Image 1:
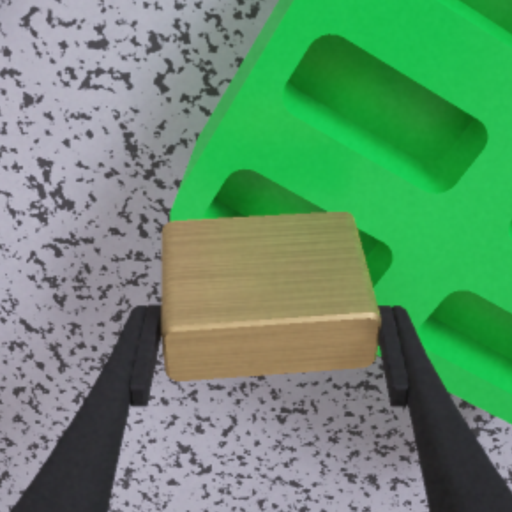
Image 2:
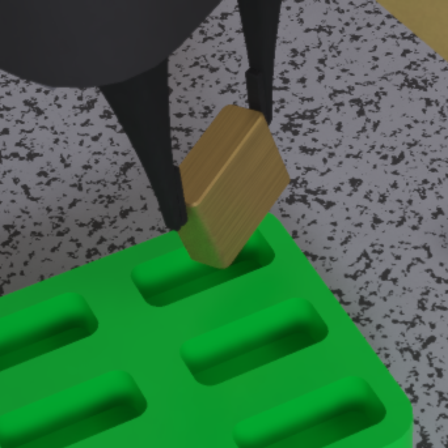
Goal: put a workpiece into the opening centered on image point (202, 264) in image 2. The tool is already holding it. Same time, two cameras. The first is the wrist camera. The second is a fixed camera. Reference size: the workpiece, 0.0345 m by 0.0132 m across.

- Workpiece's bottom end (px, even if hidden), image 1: [259, 241]
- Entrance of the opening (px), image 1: [298, 239]
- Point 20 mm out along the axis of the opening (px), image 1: [294, 294]
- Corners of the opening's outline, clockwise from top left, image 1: [237, 161], [401, 252], [354, 311], [195, 227]
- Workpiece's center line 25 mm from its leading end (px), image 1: [272, 345]
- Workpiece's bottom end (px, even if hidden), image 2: [241, 218]
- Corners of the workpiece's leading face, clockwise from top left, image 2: [255, 169], [291, 179], [226, 269], [190, 258]
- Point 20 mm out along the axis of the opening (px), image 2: [197, 213]
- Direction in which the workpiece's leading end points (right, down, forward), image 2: [0.27, 0.60, 0.75]
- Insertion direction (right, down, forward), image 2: [0.03, 0.65, 0.76]
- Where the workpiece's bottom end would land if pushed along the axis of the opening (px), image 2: [244, 262]
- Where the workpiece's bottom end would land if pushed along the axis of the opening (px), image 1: [266, 198]

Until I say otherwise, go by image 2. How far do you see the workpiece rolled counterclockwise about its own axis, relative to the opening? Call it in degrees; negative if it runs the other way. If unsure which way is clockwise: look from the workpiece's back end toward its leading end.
30.0

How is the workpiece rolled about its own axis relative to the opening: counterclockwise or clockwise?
Counterclockwise

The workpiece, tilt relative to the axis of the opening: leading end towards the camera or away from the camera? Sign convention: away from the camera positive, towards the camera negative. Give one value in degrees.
0.8

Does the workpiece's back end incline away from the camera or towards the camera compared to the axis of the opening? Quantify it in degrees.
Towards, 0.8 degrees

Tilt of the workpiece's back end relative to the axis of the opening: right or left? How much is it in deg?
Left, 14.4 degrees

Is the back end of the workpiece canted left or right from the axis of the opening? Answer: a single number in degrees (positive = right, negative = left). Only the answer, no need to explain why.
-14.4
